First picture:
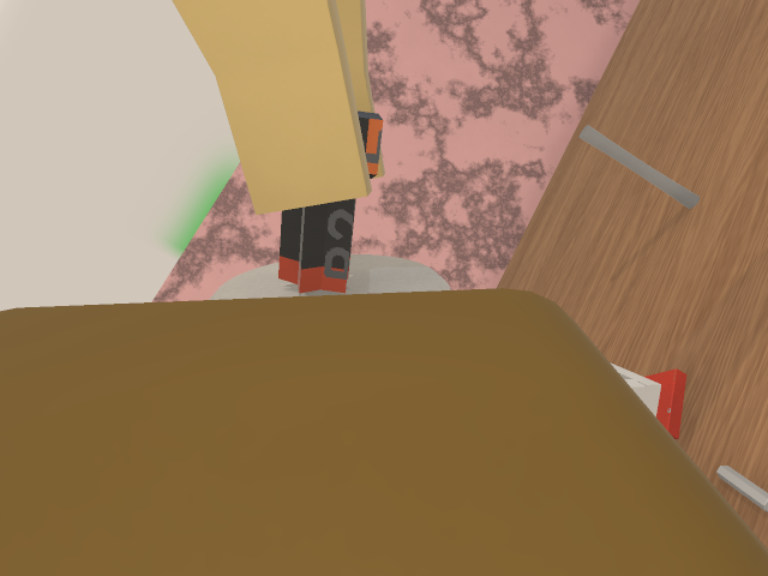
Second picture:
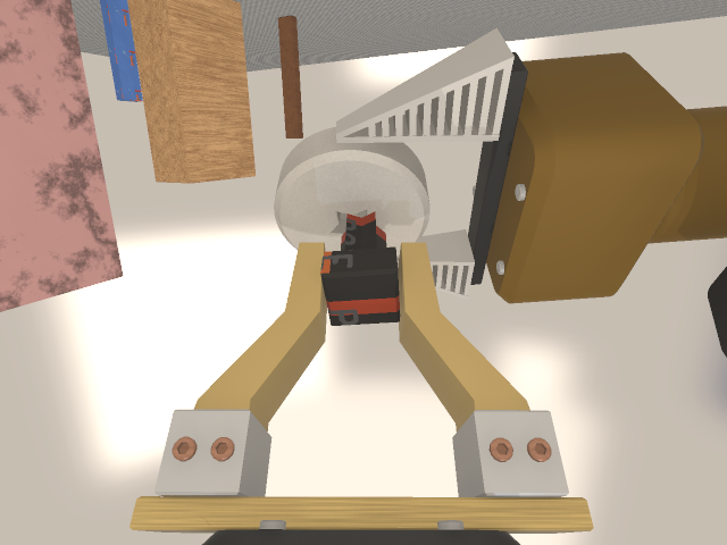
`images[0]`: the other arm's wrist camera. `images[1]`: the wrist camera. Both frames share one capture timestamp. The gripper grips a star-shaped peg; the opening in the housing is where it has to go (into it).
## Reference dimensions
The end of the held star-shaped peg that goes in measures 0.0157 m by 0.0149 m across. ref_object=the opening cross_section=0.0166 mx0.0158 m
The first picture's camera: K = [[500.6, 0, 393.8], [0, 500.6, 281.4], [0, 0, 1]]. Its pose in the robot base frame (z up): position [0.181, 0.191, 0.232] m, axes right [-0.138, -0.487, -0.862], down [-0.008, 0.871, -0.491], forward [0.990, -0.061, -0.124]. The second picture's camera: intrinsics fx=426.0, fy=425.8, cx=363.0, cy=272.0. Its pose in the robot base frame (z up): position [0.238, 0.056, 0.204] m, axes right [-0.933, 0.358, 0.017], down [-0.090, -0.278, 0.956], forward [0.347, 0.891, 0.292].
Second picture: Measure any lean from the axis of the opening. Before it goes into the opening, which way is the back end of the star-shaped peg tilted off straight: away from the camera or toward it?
The back end is tilted 9° toward the camera.
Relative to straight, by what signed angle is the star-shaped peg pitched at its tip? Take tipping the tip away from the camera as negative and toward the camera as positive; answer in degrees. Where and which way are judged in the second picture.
-9°
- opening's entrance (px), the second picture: [353, 226]
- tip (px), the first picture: [316, 282]
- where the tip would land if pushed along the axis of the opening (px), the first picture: [316, 288]
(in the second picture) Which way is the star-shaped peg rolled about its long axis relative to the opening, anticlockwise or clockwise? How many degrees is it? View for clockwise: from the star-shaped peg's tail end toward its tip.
anticlockwise, 1°
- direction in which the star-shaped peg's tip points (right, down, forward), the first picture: [-0.12, 0.94, 0.31]
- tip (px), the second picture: [362, 228]
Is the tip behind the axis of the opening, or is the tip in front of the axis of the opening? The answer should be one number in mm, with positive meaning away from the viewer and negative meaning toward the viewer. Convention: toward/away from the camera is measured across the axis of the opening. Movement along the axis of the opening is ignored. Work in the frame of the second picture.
-0.3
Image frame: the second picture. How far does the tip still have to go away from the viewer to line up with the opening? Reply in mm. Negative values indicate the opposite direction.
0.3
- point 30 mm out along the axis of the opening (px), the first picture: [306, 145]
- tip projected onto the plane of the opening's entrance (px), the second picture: [362, 226]
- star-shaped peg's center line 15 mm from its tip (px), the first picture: [321, 214]
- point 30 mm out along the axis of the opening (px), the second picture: [351, 294]
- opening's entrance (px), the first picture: [318, 283]
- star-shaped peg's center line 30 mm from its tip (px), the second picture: [362, 286]
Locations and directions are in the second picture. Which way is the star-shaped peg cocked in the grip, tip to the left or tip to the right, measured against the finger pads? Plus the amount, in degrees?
0°
